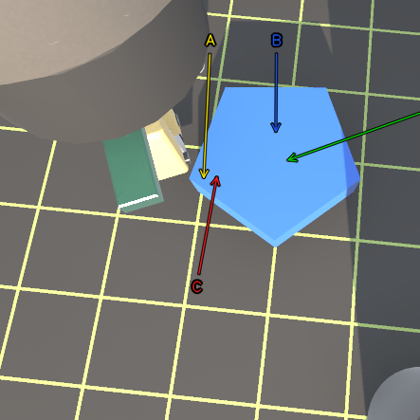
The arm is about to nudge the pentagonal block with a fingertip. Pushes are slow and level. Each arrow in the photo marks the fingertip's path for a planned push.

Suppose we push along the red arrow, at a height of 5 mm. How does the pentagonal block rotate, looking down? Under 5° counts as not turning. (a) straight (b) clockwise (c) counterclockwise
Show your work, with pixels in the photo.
The push goes from (198, 273) to (216, 177).
In the photo, it goes mostly up.
The center of mass is at (275, 160).
The push's line passes left of the center of mass.
Pushing up, left of the center of mass, turns it clockwise.
Answer: b
